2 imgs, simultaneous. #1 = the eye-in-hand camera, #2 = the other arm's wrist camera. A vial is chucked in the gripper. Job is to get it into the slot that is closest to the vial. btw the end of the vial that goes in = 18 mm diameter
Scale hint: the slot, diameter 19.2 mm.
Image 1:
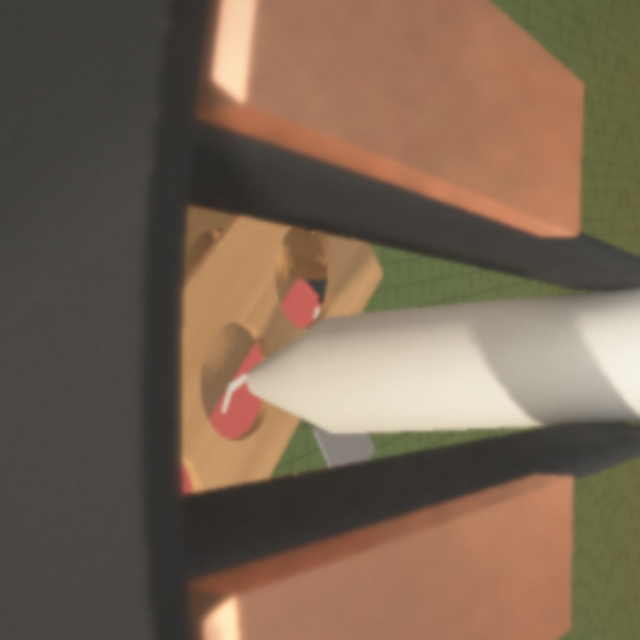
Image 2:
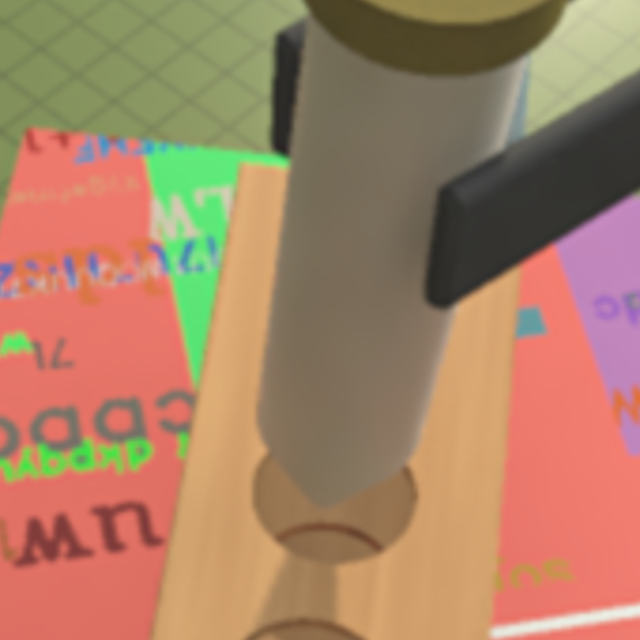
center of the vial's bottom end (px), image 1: (255, 380)
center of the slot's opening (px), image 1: (238, 381)
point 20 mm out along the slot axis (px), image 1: (339, 384)
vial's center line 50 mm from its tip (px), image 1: (540, 361)
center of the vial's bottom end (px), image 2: (324, 490)
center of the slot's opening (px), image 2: (334, 493)
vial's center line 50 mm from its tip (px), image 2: (379, 224)
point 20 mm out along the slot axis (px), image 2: (344, 391)
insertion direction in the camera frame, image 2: [-0.01, 0.53, 0.85]
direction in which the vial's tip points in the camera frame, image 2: [-0.06, 0.47, 0.88]
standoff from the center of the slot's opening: 2.2 mm
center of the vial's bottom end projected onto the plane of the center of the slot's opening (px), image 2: (323, 500)
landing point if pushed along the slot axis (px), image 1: (245, 380)
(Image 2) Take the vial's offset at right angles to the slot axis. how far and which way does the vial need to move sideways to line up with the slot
1.2 mm right
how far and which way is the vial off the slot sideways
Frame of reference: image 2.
1.2 mm left
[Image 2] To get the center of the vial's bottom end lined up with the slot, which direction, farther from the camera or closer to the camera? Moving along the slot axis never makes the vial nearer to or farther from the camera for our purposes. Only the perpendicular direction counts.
farther
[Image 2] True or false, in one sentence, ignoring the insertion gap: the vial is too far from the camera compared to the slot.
False, it is not too far from the camera.
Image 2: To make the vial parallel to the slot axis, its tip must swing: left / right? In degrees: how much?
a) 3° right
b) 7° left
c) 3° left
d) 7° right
a
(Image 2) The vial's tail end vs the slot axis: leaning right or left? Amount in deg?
right, 3°
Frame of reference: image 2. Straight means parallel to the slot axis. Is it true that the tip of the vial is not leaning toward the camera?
Yes
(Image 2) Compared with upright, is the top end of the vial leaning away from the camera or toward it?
toward
